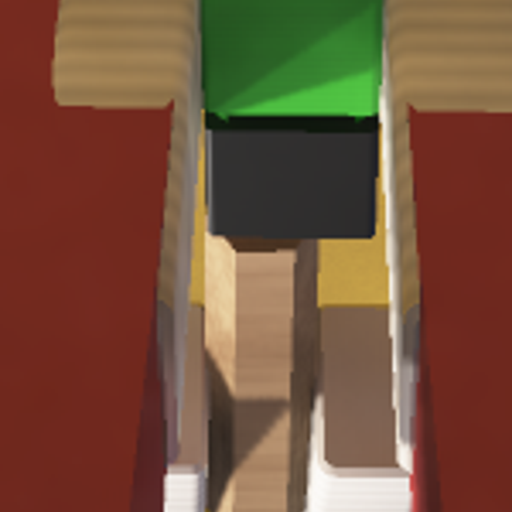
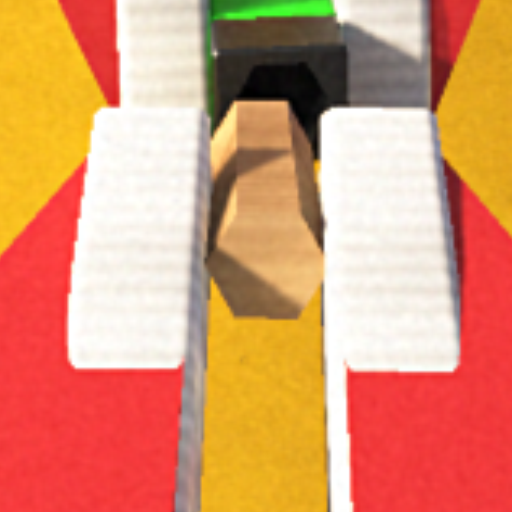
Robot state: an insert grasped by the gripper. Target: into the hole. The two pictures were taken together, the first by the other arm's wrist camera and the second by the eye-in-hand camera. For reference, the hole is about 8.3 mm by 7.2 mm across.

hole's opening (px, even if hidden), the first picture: (291, 184)
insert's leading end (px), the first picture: (263, 214)
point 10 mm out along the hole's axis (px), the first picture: (291, 287)
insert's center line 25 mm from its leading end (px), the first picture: (258, 466)
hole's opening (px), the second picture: (281, 106)
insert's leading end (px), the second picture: (260, 143)
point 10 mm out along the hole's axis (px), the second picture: (288, 146)
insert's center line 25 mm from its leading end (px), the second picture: (266, 244)
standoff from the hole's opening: 4.5 mm
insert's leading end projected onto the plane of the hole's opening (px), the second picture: (258, 125)
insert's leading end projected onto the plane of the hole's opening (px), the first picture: (262, 167)

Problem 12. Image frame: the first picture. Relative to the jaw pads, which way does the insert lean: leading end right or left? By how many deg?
left, 1.2 degrees

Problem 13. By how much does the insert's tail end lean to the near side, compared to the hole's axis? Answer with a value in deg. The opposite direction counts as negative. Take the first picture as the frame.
3.6

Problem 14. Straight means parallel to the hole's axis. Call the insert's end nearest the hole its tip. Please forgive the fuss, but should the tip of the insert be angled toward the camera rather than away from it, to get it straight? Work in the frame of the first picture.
Yes

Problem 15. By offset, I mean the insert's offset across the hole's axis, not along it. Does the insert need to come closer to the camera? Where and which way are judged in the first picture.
Yes.

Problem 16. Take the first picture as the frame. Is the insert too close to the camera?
No.
